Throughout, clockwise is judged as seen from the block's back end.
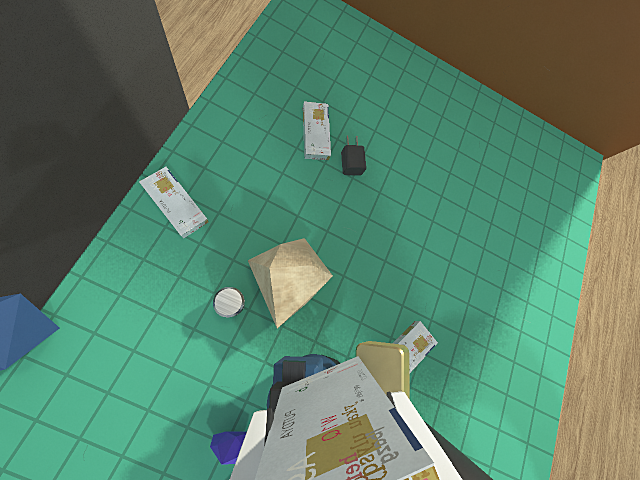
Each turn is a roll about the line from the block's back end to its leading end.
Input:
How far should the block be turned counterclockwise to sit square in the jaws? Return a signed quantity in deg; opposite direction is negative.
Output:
-14
